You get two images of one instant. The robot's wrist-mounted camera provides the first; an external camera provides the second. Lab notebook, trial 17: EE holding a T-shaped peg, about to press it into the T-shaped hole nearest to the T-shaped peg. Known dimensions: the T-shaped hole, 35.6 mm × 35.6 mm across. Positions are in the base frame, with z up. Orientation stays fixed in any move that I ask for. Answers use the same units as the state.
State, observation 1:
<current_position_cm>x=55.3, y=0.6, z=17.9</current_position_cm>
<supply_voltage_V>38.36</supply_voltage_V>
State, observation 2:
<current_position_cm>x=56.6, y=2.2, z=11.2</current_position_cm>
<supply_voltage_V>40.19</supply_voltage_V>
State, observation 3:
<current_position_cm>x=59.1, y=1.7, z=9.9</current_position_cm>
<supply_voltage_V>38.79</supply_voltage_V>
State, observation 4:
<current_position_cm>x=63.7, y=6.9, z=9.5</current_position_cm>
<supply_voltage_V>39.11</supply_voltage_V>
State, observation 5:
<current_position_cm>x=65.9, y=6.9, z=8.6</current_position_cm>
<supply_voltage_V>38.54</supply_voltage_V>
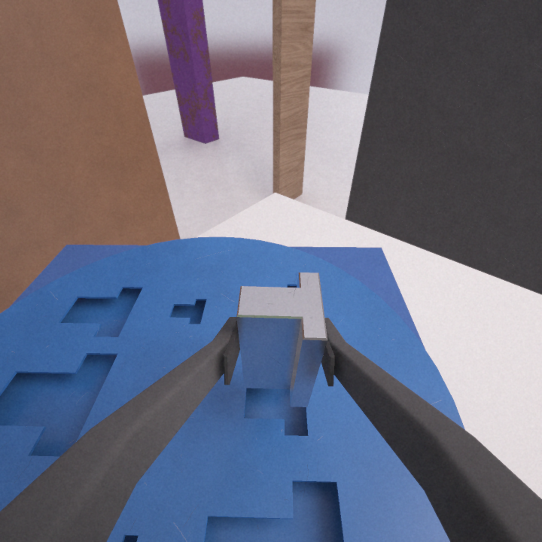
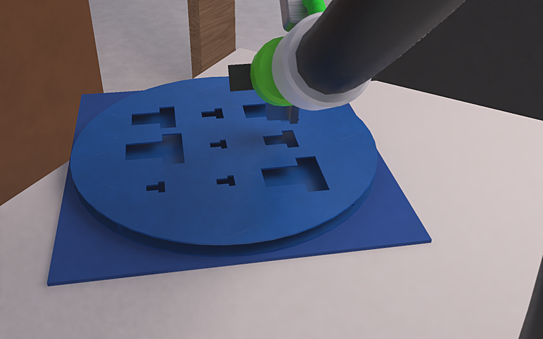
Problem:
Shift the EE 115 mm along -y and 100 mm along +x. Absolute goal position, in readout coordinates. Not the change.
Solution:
x=75.9, y=-4.6, z=8.6
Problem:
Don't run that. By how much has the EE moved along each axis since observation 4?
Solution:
x=2.2, y=0.0, z=-0.9
